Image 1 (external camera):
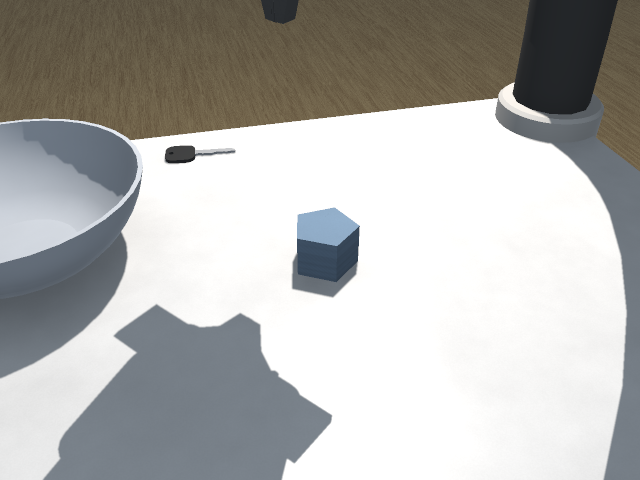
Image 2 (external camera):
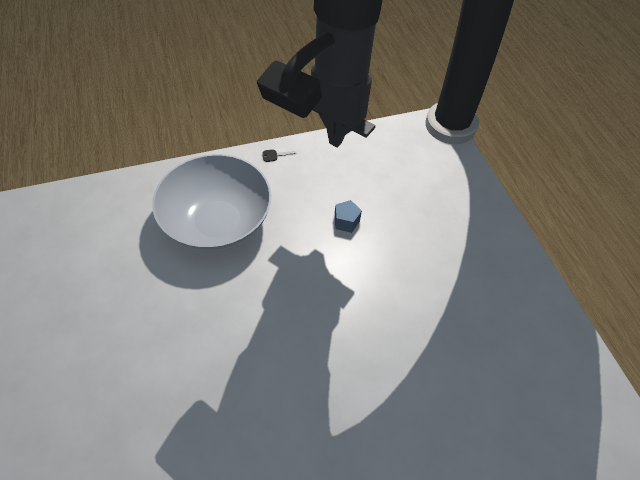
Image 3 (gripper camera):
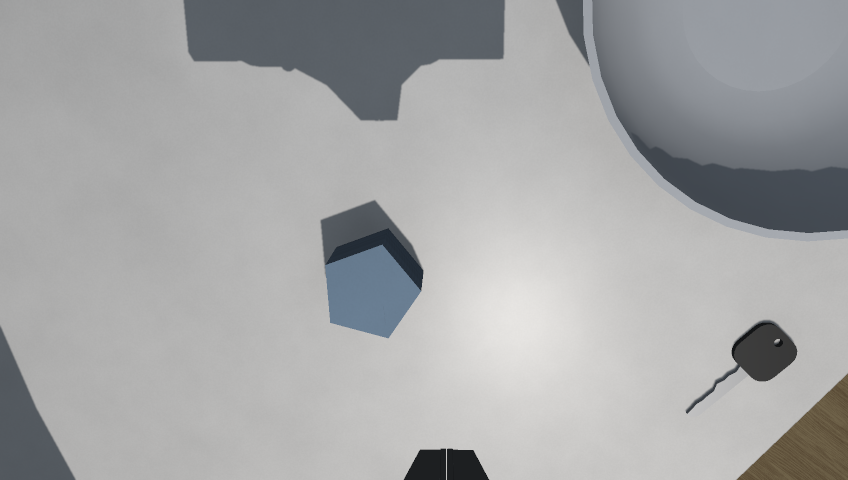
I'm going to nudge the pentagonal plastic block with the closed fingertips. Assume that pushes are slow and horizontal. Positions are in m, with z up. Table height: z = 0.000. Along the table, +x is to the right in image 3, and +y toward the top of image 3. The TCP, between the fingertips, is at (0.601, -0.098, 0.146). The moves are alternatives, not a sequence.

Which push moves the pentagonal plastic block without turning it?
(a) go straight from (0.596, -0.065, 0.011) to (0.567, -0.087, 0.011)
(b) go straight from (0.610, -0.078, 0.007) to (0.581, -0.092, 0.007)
(b)

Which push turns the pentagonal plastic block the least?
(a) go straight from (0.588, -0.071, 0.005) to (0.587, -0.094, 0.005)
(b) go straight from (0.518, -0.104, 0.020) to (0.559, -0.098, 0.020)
(b)

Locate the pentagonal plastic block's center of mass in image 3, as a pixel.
(373, 282)
